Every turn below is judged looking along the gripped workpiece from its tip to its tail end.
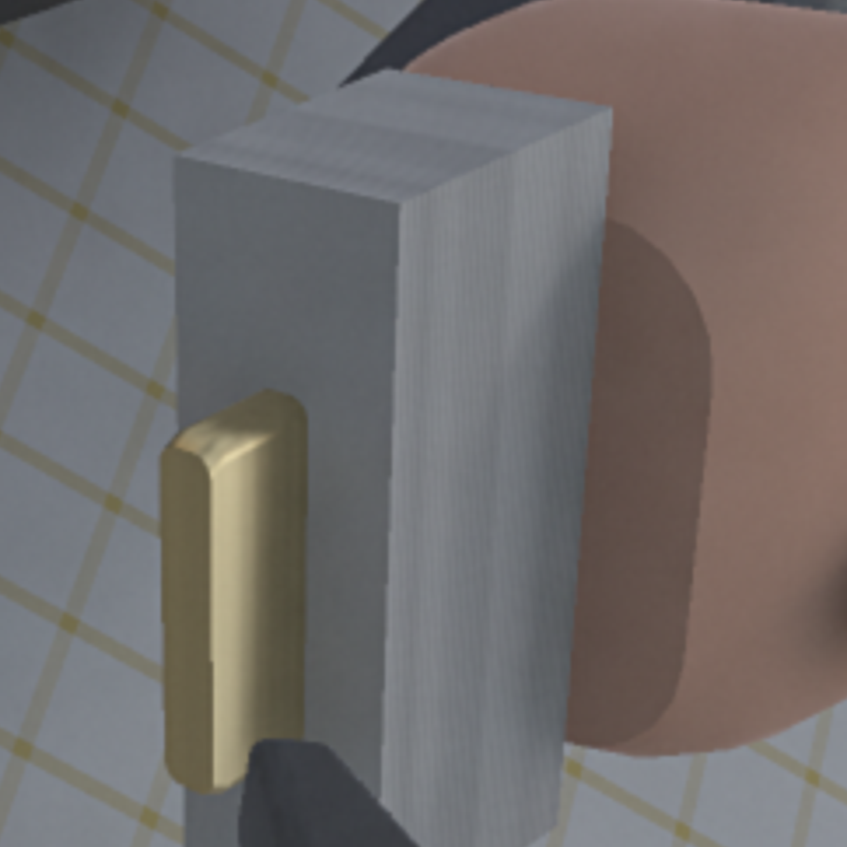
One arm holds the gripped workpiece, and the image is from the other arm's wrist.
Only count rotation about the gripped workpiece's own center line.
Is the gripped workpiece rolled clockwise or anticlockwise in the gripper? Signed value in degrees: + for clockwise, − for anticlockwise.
-22
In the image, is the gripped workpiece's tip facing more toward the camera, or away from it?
toward
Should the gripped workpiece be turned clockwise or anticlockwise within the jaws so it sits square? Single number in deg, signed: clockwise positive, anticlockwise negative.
22
